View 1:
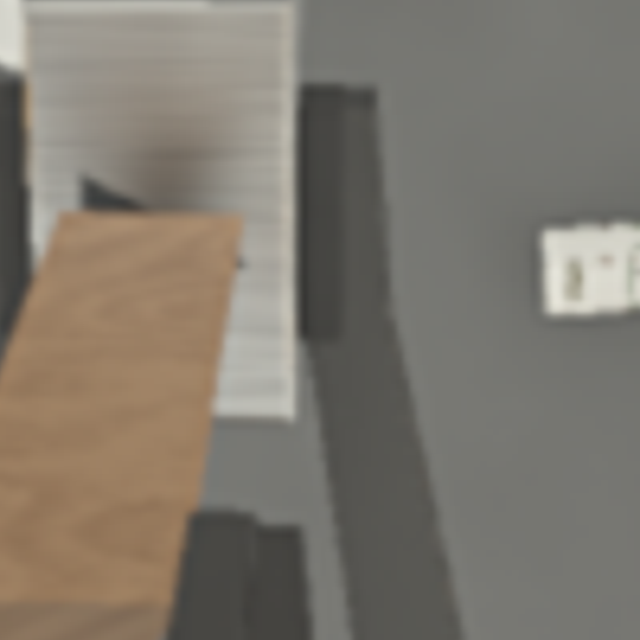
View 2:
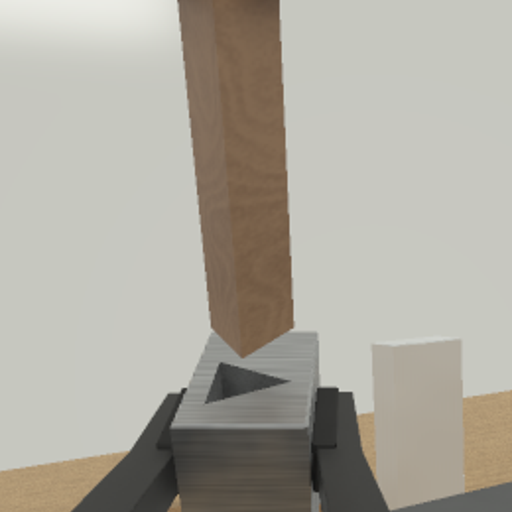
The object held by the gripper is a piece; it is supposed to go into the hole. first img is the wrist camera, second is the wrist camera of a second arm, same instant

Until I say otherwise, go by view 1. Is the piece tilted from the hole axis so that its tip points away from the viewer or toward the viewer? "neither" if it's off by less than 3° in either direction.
neither

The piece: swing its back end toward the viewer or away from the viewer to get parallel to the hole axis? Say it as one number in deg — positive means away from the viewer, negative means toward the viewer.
0

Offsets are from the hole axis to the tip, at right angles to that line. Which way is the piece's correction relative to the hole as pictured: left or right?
Left

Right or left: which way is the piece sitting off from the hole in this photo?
right

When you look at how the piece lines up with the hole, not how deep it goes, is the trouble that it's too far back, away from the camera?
No

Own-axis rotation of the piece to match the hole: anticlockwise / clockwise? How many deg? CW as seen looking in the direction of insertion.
clockwise, 30°

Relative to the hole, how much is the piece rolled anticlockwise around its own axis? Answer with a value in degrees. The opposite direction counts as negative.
+30
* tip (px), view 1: (153, 264)
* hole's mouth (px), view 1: (138, 263)
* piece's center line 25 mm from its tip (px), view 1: (128, 363)
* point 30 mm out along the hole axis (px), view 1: (107, 379)
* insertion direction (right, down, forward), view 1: [0.00, -0.42, 0.91]
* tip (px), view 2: (249, 337)
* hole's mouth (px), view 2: (238, 381)
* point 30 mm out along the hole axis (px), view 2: (227, 246)
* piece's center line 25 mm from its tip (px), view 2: (240, 222)
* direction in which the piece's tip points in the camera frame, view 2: [-0.01, 0.89, 0.46]
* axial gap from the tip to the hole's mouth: 9 mm
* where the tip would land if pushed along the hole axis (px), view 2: (252, 374)
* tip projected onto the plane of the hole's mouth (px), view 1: (161, 232)

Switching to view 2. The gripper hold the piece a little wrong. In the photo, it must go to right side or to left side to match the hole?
Left side
